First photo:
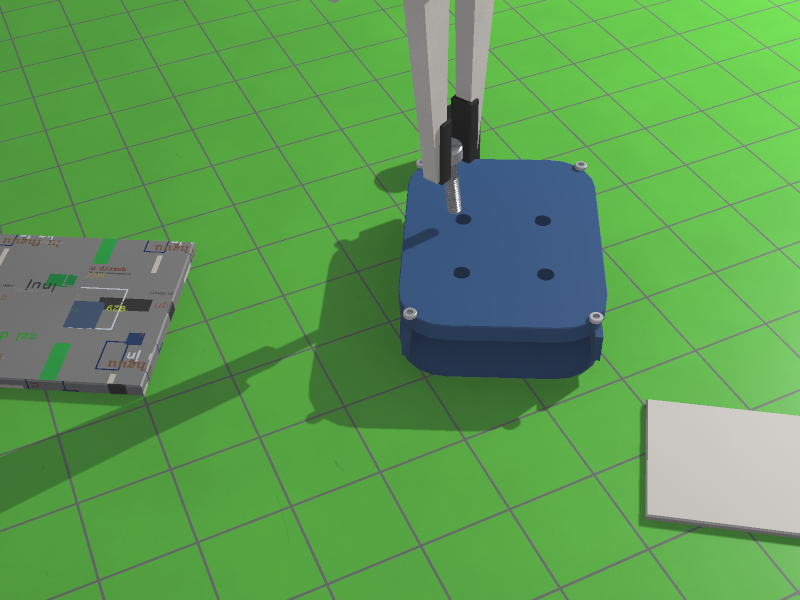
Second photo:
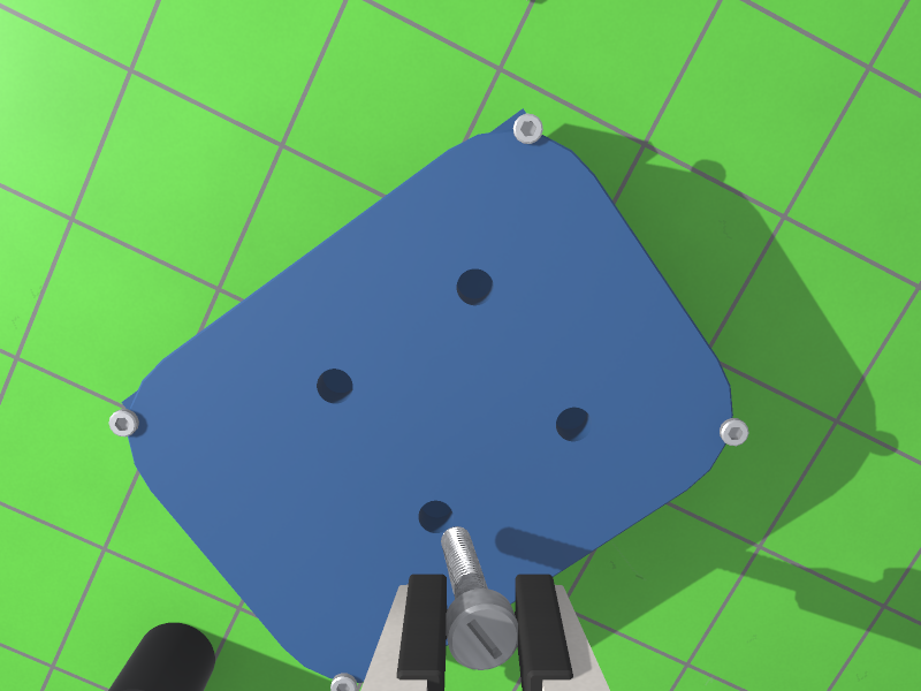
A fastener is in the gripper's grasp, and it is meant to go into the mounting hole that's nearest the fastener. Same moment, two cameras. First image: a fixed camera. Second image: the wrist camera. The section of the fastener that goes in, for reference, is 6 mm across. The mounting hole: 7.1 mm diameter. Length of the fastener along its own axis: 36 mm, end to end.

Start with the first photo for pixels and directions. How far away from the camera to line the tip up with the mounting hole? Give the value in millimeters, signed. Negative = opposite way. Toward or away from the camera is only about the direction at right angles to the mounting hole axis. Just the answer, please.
2
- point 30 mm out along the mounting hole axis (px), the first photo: [464, 162]
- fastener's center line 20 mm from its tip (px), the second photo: [470, 590]
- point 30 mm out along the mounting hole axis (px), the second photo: [430, 590]
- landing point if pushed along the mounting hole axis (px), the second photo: [456, 524]

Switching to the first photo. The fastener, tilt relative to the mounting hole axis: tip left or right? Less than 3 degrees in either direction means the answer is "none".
right

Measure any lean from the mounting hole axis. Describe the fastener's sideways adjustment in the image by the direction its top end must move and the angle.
Right, 5°
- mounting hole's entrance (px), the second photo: [435, 517]
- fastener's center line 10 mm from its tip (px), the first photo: [452, 192]
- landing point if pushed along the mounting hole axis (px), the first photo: [454, 222]

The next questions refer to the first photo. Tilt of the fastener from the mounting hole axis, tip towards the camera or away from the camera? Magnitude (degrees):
6 degrees away

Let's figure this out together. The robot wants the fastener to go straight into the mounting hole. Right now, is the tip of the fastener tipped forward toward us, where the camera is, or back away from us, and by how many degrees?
Back away from us, 6 degrees.
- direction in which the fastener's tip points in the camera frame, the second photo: [-0.14, -0.21, 0.97]
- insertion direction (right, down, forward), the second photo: [0.00, -0.21, 0.98]
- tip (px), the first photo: [454, 209]
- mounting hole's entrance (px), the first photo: [463, 219]
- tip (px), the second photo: [455, 540]

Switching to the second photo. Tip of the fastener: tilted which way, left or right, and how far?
8° to the left

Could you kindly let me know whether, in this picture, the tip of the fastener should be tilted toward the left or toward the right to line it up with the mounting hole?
The tip should be tilted toward the right.
